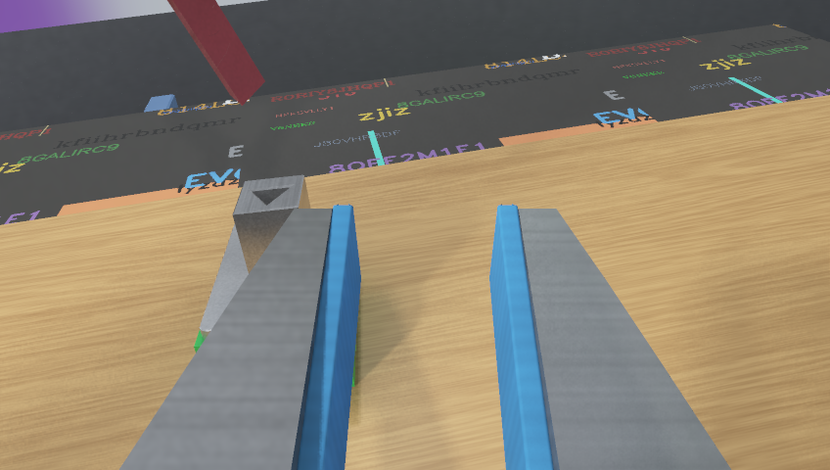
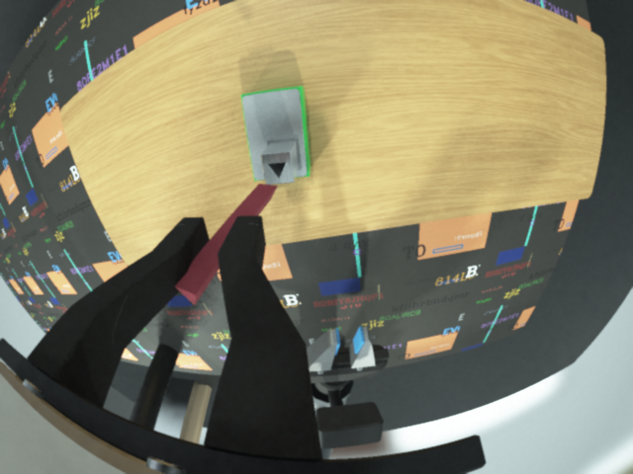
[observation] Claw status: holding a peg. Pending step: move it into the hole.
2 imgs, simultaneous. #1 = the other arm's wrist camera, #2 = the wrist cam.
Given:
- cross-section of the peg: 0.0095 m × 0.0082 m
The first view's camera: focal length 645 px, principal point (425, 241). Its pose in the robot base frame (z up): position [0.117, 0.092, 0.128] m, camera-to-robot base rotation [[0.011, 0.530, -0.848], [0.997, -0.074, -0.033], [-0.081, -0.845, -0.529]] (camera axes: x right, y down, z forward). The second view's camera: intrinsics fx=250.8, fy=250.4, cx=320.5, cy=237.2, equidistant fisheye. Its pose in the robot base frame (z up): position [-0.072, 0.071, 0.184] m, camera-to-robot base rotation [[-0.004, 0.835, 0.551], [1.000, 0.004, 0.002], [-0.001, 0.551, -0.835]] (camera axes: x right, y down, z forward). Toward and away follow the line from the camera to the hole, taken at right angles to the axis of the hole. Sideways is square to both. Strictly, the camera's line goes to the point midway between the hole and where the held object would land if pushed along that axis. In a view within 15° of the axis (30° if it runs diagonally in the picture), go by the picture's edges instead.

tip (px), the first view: (246, 94)
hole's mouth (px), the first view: (269, 192)
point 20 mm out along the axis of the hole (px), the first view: (252, 119)
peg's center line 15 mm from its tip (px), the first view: (209, 37)
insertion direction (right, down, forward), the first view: [0.08, 0.84, 0.53]
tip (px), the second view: (269, 189)
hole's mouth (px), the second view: (277, 168)
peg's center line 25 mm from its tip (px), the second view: (240, 224)
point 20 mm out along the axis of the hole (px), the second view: (270, 181)
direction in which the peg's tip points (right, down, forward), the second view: [0.29, -0.66, 0.70]
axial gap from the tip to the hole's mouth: 26.8 mm
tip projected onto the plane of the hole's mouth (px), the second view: (278, 171)
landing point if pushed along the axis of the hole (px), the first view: (269, 195)
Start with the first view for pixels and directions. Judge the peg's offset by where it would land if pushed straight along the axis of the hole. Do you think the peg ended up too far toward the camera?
Yes
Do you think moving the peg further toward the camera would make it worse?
Yes
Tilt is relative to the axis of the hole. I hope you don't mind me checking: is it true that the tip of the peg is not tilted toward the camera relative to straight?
Yes
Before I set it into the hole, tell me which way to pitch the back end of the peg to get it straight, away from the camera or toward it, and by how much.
Away from the camera by 4°
